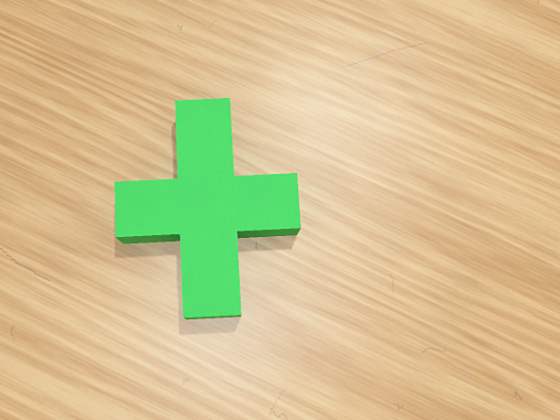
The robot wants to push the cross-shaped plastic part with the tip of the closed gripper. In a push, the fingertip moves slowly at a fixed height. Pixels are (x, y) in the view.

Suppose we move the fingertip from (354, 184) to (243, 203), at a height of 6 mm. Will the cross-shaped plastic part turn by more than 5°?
No.
